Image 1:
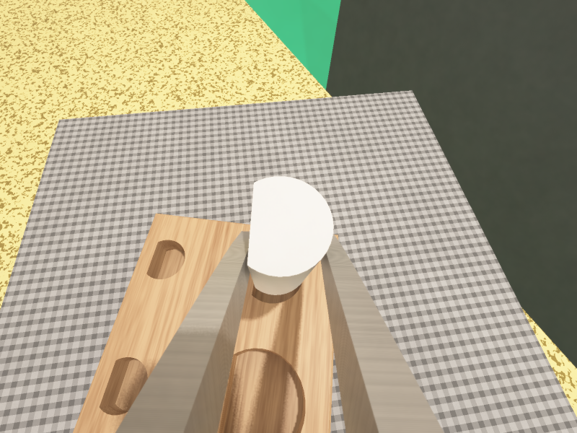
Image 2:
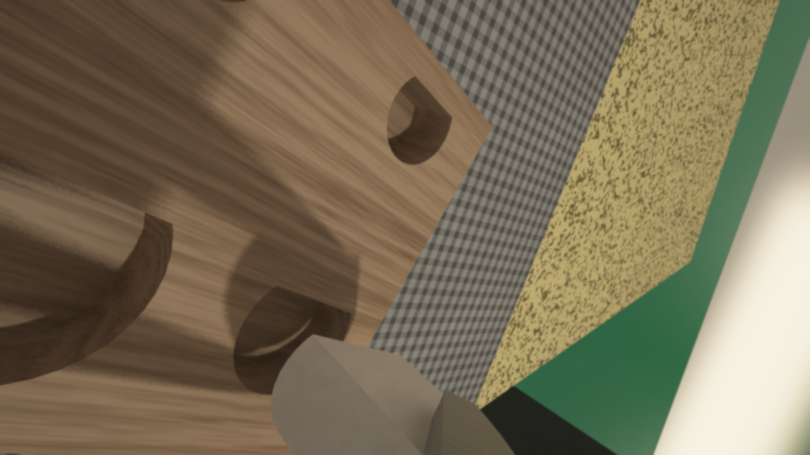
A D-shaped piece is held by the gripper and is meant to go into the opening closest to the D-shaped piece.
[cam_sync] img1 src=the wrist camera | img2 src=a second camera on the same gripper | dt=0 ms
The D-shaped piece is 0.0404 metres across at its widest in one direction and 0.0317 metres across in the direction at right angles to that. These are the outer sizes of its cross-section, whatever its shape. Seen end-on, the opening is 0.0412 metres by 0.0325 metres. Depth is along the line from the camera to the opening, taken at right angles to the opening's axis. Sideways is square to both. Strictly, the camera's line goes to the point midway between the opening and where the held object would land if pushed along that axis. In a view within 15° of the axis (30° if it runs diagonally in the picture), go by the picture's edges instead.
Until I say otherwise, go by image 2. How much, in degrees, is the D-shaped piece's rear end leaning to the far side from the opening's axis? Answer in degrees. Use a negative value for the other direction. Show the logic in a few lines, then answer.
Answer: If it were straight, the D-shaped piece would be seen about 53° from end-on
It's seen about 47° from end-on
Its rear end leans 53 - 47 = 6° to the near side, so its tip points to the far side
Answer: -6
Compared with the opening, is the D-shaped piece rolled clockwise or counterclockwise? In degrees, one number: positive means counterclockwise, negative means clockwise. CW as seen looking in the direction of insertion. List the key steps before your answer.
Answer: Across its tip, its midline runs from (314, 431) to (367, 331)
Matched to the opening, that would run from (310, 431) to (371, 333)
So it's rolled about 5° counterclockwise
Answer: 5
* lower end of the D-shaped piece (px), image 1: (276, 260)
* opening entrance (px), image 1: (273, 272)
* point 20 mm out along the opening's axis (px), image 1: (272, 262)
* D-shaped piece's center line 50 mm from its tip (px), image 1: (279, 238)
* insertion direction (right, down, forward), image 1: [-0.01, 0.46, 0.89]
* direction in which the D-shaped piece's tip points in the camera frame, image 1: [-0.05, 0.34, 0.94]
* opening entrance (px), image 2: (297, 334)
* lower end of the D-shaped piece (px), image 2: (340, 382)
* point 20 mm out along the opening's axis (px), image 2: (336, 368)
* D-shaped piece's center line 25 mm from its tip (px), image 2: (391, 440)
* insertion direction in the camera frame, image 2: [-0.69, -0.35, 0.64]
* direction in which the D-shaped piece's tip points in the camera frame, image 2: [-0.58, -0.34, 0.74]
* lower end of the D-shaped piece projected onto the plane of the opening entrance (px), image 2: (294, 340)
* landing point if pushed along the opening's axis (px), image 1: (276, 272)
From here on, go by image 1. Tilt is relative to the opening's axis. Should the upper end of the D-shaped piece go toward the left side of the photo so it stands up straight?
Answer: Yes
